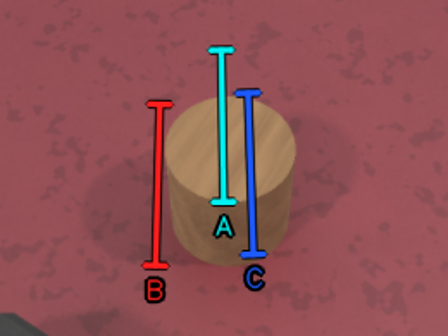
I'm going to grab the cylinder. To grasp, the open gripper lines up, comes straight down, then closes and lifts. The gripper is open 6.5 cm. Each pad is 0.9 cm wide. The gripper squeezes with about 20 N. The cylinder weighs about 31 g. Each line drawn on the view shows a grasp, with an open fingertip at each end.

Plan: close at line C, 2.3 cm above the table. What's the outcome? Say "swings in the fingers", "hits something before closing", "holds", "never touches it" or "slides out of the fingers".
holds
